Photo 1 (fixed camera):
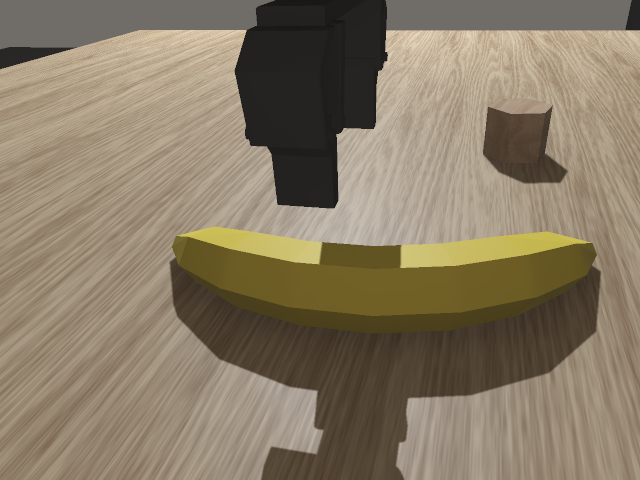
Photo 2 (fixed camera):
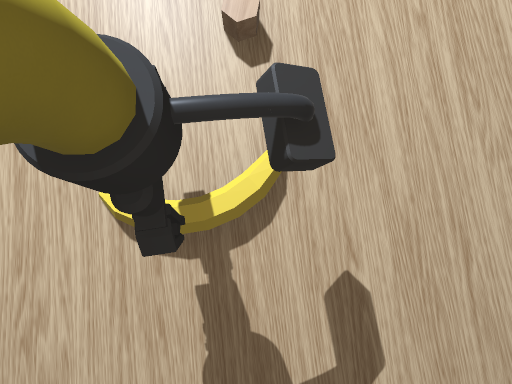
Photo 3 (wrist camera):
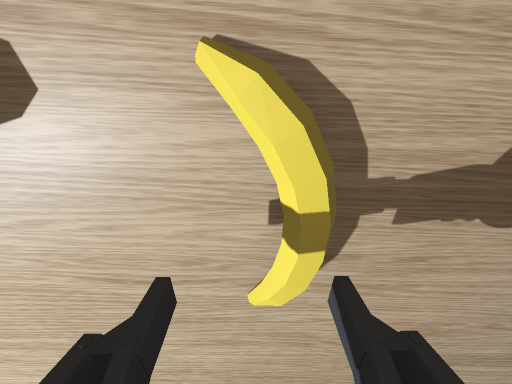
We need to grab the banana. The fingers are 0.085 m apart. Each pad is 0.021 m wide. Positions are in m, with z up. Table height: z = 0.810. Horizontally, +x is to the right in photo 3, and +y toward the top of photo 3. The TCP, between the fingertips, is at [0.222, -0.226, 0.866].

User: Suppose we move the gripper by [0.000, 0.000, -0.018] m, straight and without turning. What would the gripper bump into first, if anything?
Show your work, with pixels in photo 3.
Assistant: Path of the gripper's tip: [252, 290] to [252, 264]
Height above the table: 0.056 m to 0.038 m
Nothing is in the way.
Answer: Nothing
